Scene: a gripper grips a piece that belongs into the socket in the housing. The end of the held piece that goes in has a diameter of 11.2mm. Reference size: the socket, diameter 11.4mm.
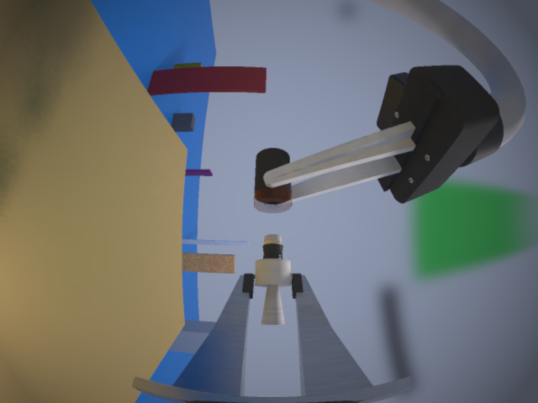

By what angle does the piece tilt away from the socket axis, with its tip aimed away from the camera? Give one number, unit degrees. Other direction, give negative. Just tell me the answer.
0
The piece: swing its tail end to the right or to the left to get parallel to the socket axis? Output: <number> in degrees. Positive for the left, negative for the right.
0
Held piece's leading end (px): (272, 236)
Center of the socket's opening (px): (272, 206)
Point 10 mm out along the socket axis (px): (272, 219)
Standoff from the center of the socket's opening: 21.7 mm
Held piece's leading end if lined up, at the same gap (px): (272, 236)
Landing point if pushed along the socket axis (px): (272, 206)
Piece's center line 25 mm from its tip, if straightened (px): (272, 275)
